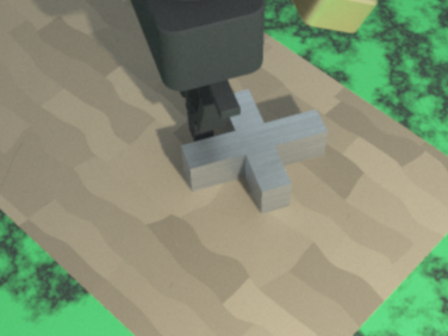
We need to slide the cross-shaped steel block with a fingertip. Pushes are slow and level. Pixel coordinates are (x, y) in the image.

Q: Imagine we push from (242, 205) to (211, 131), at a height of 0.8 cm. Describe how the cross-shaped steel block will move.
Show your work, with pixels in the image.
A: In the image, it goes mostly up.
The center of mass is at (254, 150).
The push's line passes left of the center of mass.
Pushing up, left of the center of mass, turns it clockwise.
Answer: It slides, and turns clockwise by about 45° (seen from above).
